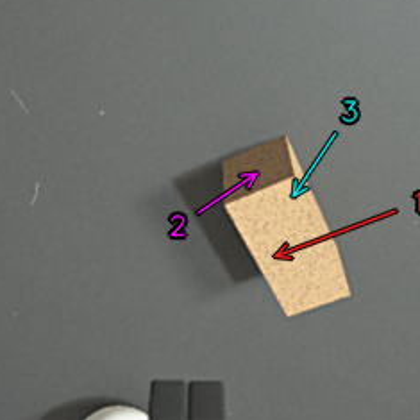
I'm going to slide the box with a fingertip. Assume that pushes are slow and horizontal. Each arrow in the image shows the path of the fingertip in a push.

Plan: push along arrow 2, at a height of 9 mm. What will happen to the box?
It slides, and turns clockwise by about 30° (seen from above).

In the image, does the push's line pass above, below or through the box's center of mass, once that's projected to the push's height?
Above it

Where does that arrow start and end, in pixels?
From (198, 212) to (256, 173)
